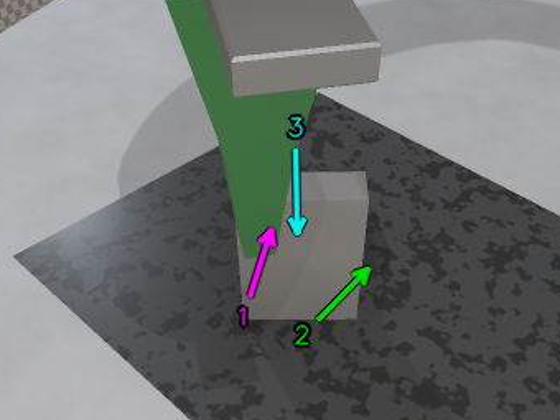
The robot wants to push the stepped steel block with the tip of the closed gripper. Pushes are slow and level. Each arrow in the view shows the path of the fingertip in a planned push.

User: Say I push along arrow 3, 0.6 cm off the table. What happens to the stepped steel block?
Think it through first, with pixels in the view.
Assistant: The push goes from (295, 150) to (297, 232).
In the view, it goes mostly down.
The center of mass is at (299, 244). Projected to the push's height, it's at (299, 269).
The push's line passes through the center of mass.
Pushing down, through the center of mass, slides it with almost no turn.
Answer: It slides along with almost no turn.
